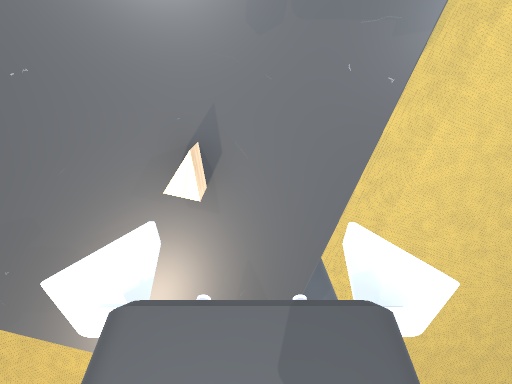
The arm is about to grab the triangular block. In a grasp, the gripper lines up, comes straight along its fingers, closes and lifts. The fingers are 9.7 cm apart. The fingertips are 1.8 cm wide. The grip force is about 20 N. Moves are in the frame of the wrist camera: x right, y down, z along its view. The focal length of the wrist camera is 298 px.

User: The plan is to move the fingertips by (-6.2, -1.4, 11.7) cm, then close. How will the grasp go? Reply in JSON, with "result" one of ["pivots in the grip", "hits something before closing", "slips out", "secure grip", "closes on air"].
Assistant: {"result": "closes on air"}
